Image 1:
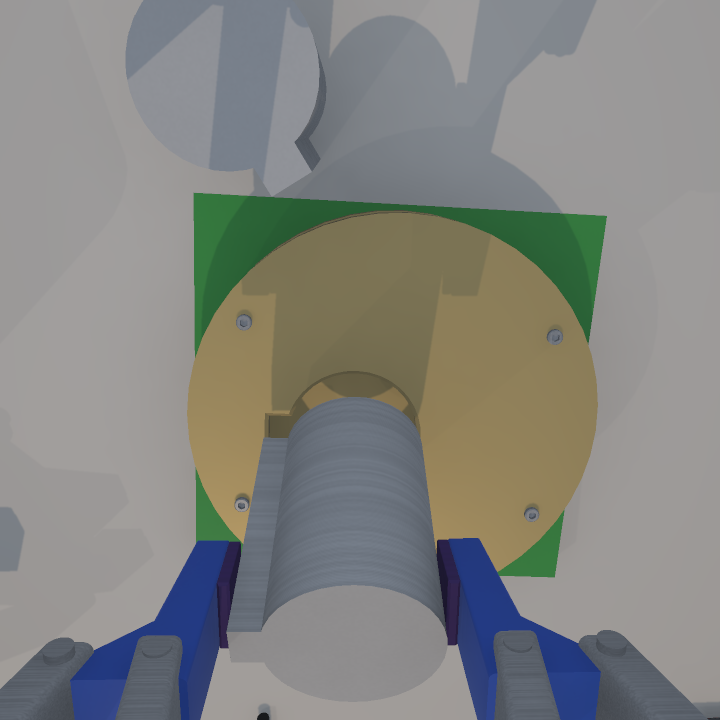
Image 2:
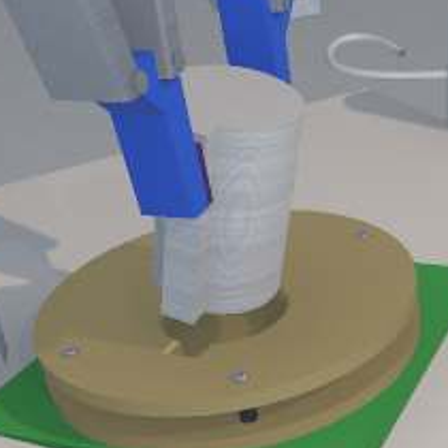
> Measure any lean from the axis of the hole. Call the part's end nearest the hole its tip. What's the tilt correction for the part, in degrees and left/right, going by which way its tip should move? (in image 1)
2.2° left
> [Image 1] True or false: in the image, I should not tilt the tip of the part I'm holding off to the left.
False
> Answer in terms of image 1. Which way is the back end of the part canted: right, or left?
It's canted left.
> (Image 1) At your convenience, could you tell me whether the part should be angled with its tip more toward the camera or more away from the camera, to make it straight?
Away
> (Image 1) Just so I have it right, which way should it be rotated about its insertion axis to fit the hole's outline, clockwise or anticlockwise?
Clockwise
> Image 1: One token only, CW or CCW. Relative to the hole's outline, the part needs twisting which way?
CW
